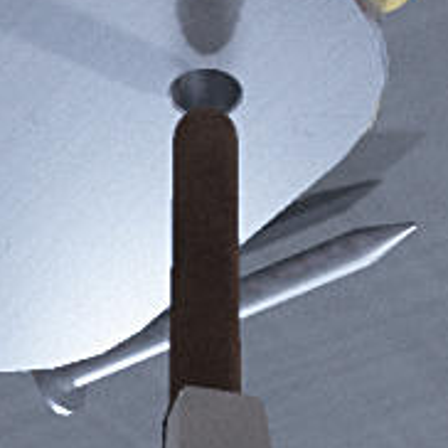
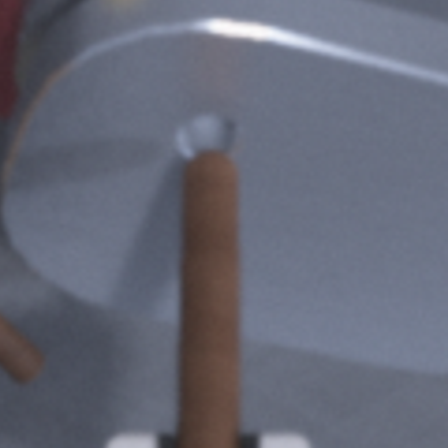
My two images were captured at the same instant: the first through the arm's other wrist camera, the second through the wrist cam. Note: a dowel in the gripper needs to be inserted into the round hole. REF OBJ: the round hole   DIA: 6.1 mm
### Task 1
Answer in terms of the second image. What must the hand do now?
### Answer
It's lined up and straight, so slide it straight in.
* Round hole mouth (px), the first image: [205, 94]
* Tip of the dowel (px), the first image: [205, 115]
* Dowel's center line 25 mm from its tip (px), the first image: [204, 357]
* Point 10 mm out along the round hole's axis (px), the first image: [205, 183]
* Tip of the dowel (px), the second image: [210, 156]
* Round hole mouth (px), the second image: [210, 139]
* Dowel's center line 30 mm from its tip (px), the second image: [208, 416]
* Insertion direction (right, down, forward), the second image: [0.01, -0.78, 0.63]
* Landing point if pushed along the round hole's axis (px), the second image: [210, 139]
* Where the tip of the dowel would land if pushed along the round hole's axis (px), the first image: [205, 94]
